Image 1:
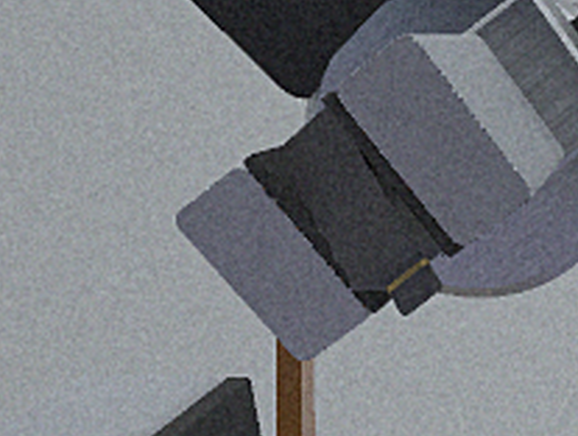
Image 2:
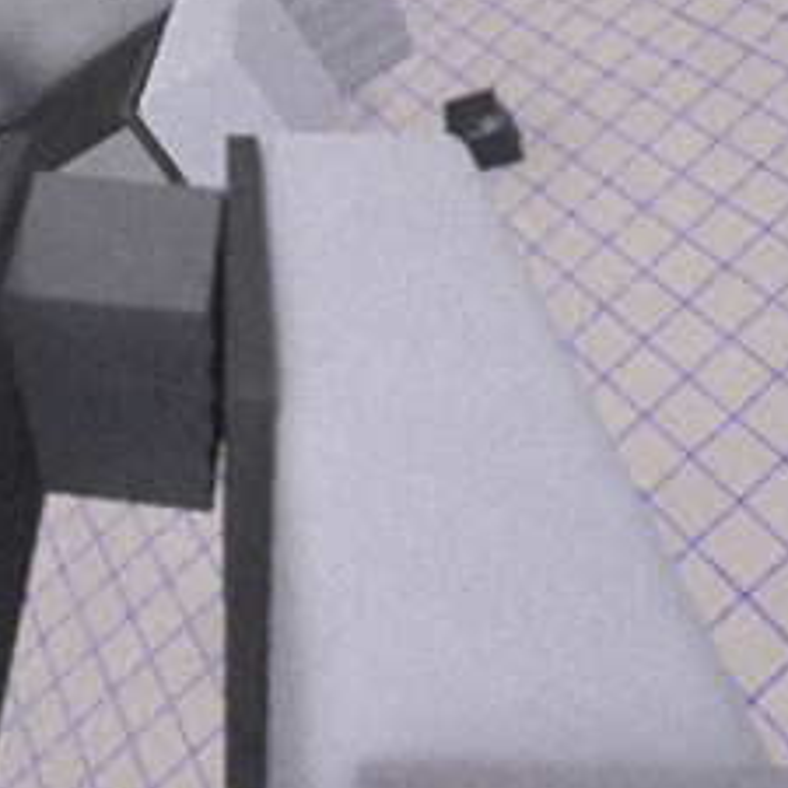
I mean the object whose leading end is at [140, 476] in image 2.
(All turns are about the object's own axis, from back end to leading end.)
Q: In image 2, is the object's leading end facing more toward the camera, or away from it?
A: away

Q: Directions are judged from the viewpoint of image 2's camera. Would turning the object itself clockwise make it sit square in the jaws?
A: no
